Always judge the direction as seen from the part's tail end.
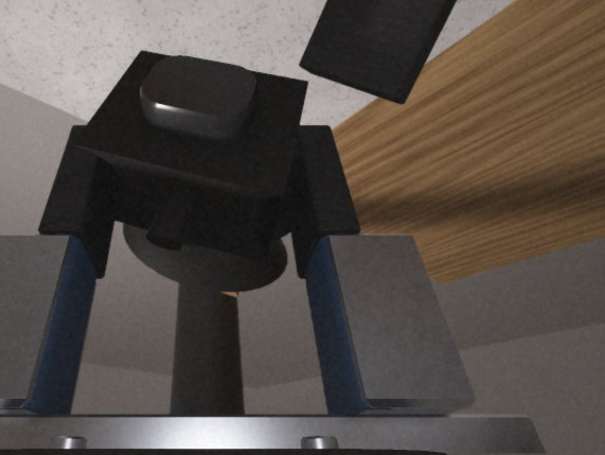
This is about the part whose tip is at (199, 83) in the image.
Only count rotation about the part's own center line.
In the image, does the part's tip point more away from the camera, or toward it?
toward

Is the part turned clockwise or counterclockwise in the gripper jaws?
counterclockwise
